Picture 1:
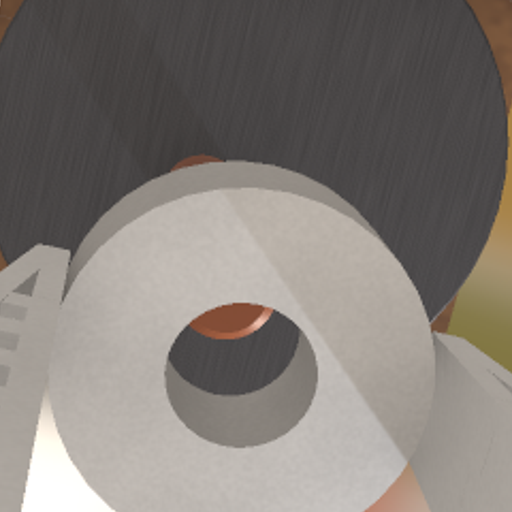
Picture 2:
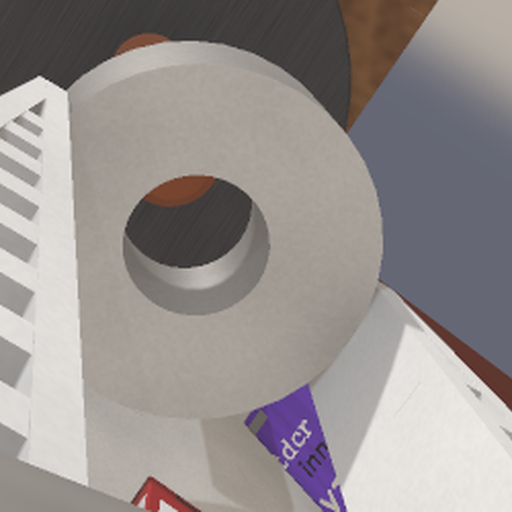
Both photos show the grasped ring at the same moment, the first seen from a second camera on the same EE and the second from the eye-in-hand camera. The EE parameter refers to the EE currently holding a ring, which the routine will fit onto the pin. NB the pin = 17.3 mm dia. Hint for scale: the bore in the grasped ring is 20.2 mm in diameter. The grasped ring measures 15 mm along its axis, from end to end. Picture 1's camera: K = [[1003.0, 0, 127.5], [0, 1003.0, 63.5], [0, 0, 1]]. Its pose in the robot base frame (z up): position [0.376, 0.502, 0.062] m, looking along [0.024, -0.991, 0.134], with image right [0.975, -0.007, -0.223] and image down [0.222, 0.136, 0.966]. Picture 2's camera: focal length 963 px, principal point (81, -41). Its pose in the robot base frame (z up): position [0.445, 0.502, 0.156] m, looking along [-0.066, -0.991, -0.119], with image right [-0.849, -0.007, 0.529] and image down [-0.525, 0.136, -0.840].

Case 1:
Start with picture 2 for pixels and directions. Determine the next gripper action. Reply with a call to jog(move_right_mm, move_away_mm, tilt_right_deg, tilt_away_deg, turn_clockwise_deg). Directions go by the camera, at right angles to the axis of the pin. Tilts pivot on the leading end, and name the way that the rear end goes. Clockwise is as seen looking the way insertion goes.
jog(-0.5, -1.0, 0, 0, 0)

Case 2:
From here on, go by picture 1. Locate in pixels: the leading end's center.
(230, 330)

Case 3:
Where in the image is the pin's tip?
(226, 294)

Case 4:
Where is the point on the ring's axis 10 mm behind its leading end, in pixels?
(237, 360)

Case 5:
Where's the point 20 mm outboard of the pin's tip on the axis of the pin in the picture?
(239, 344)

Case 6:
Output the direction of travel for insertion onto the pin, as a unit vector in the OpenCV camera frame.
[0.01, -0.14, 0.99]

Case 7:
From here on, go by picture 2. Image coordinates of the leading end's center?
(185, 205)

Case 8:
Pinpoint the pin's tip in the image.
(171, 162)

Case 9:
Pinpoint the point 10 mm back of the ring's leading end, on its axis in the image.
(192, 232)

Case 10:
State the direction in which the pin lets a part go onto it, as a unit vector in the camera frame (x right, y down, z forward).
[0.01, -0.14, 0.99]

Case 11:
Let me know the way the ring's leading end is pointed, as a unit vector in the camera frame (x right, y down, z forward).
[0.01, -0.13, 0.99]

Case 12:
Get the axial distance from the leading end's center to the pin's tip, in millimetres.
16.4

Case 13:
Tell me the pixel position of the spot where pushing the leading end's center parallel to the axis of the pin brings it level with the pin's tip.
(175, 167)

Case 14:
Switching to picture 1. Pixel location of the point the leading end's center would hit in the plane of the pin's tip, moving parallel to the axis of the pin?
(221, 290)
